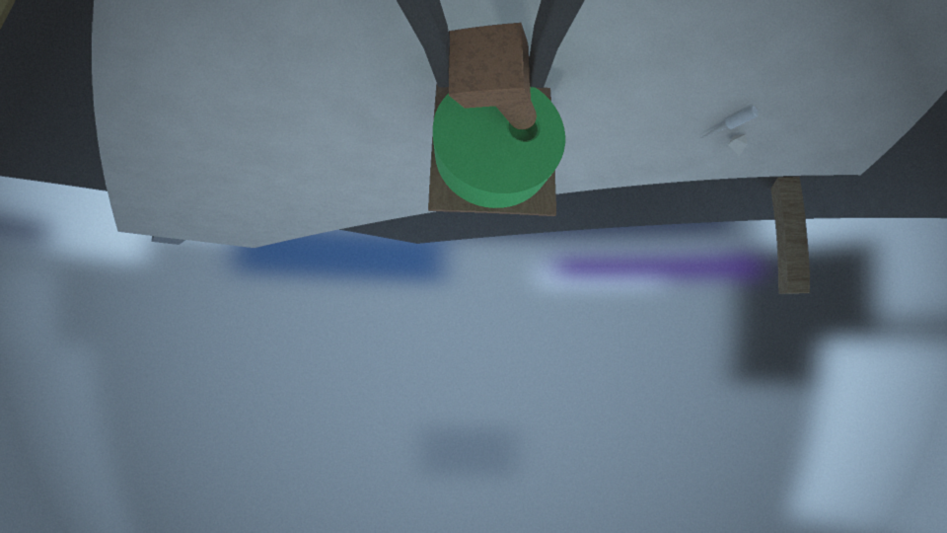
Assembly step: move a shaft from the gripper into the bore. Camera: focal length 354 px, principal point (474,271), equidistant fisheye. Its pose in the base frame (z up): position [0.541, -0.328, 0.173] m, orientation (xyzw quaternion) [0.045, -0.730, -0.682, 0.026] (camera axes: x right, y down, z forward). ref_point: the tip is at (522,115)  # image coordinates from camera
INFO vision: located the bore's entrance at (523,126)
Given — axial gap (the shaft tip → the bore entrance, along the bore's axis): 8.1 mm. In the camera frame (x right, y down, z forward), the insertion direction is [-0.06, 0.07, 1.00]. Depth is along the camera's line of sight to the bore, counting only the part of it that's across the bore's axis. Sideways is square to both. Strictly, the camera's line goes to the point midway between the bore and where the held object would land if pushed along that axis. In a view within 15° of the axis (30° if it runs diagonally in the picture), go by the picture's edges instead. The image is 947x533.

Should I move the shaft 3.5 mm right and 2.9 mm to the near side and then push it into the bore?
No. Swing the shaft's back end 12 deg right and 21 deg to the far side, pivoting on its tip. Then make that move, and push it straight in.

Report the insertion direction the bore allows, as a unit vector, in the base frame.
[-0.04, 1.00, 0.00]

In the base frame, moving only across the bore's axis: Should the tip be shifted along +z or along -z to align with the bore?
+z

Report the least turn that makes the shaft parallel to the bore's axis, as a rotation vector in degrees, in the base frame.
[16, 1, -19]

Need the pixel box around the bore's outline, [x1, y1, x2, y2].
[508, 114, 538, 140]

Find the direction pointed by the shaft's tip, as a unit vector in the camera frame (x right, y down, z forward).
[0.27, -0.19, 0.94]

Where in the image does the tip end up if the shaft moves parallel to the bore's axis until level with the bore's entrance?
(520,121)

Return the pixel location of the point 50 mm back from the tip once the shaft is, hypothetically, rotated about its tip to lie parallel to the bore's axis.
(539,72)

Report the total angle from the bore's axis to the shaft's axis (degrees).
24 deg
